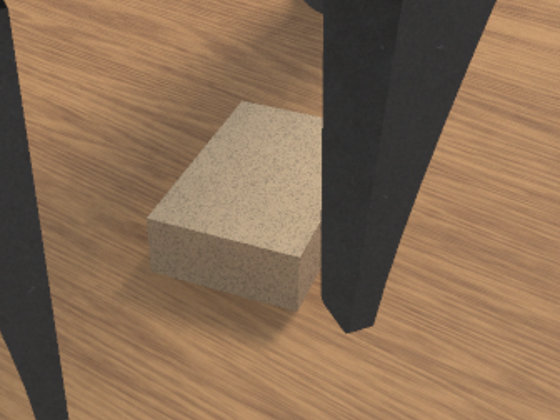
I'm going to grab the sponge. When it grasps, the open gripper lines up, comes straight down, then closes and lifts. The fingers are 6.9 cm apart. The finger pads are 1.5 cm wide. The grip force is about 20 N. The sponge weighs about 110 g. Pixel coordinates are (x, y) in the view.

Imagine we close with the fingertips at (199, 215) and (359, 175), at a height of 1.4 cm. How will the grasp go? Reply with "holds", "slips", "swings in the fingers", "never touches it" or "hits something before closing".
hits something before closing
